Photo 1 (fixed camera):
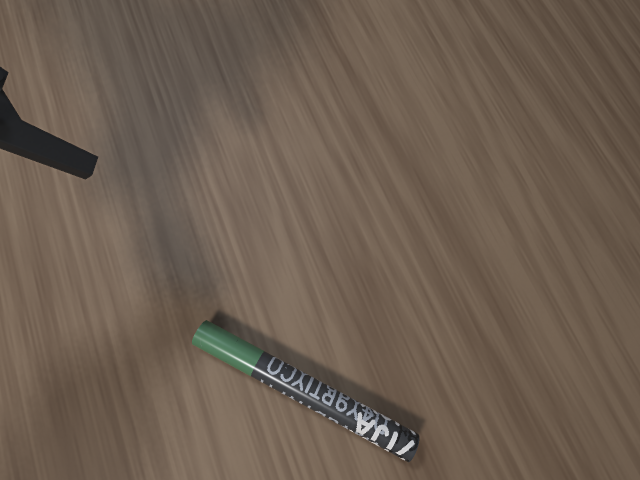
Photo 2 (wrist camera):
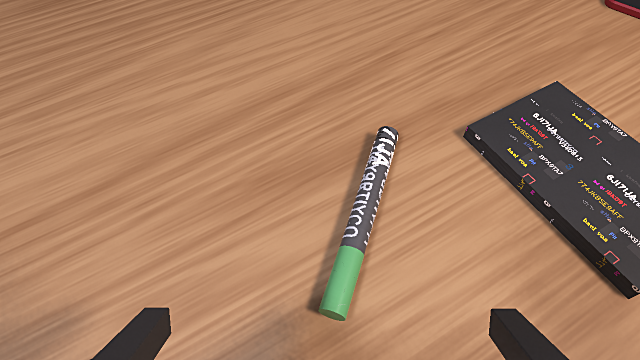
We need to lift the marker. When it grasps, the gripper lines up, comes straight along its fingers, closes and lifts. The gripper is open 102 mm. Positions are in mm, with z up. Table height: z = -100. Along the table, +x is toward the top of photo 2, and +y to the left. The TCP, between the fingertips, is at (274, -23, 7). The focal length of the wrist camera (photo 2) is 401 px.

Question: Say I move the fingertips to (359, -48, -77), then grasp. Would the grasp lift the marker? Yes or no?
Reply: No

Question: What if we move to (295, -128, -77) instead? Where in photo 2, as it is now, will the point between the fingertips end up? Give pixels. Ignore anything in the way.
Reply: (529, 320)

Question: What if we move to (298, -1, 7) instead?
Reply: (265, 250)

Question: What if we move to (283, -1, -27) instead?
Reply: (273, 320)

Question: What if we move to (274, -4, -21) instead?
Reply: (277, 341)

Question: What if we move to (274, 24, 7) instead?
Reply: (180, 322)

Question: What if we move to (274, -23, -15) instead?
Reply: (328, 337)

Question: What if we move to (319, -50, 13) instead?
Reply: (399, 190)
